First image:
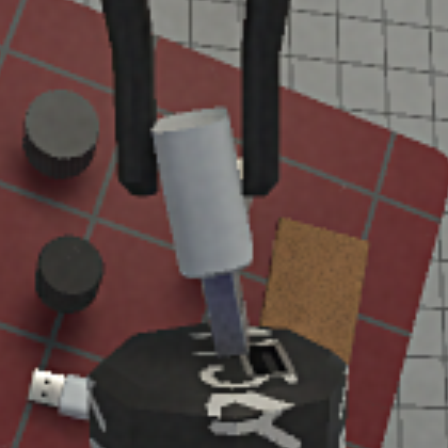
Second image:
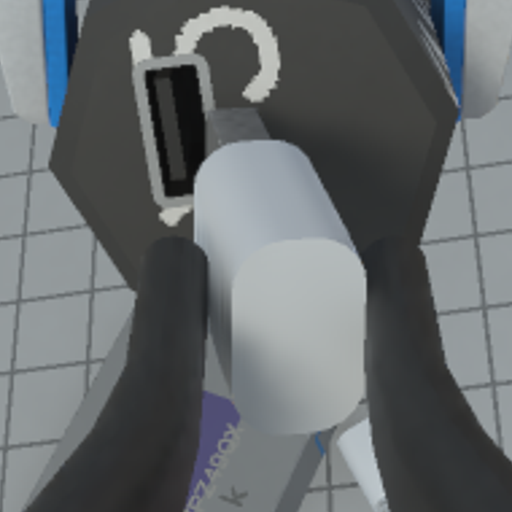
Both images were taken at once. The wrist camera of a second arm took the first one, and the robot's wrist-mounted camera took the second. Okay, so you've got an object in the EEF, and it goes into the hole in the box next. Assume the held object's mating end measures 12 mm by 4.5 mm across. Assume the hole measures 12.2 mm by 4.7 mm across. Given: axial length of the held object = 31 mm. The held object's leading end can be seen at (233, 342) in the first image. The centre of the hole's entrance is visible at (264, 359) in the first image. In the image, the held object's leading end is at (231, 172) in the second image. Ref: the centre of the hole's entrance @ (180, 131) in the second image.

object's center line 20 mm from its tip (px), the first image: (206, 204)
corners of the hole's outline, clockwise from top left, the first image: (242, 346), (274, 345), (288, 373), (254, 374)
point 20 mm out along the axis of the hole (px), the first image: (265, 217)
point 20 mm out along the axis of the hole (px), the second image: (167, 229)
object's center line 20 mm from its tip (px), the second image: (271, 269)
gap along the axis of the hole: 0.0014 m
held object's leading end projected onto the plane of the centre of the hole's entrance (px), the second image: (231, 165)
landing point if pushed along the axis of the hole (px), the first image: (233, 352)

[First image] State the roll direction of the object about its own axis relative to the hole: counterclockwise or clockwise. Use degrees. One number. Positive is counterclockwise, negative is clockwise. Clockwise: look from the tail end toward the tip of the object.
-8.2

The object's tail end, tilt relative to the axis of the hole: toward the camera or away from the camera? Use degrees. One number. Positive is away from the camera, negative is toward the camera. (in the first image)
-1.3

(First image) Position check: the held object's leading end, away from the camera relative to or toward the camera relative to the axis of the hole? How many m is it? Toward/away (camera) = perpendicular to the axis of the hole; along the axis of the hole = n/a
0.0033 m away

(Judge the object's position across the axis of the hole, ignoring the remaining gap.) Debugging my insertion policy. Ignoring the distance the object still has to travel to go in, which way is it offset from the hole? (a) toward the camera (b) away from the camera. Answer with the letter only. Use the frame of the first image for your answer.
b
